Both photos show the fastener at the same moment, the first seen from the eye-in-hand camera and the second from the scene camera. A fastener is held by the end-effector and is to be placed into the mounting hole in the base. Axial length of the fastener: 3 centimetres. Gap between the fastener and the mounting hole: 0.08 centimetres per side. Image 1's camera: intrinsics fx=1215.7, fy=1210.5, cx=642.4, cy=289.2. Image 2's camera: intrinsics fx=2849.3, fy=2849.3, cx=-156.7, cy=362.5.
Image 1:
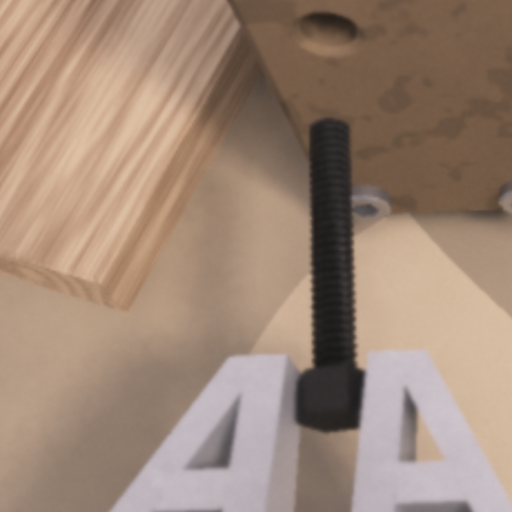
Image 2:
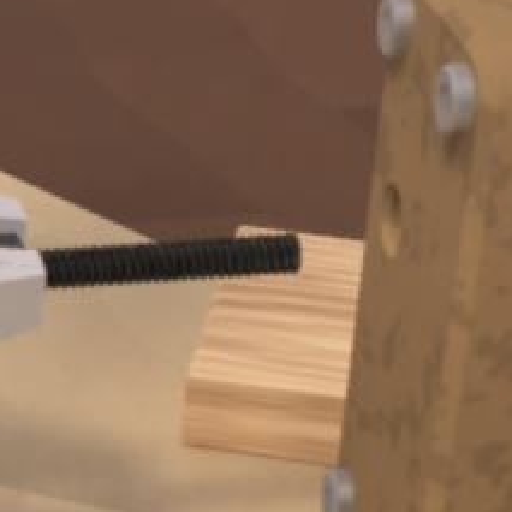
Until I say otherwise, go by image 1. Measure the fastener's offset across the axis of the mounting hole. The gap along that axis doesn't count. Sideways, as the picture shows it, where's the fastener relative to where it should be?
Too far right
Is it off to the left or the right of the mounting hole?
right
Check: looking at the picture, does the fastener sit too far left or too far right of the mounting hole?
Too far right
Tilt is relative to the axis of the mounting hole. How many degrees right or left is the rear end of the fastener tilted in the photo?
5.6° right.
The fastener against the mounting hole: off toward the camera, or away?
away
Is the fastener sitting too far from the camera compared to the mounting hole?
Yes
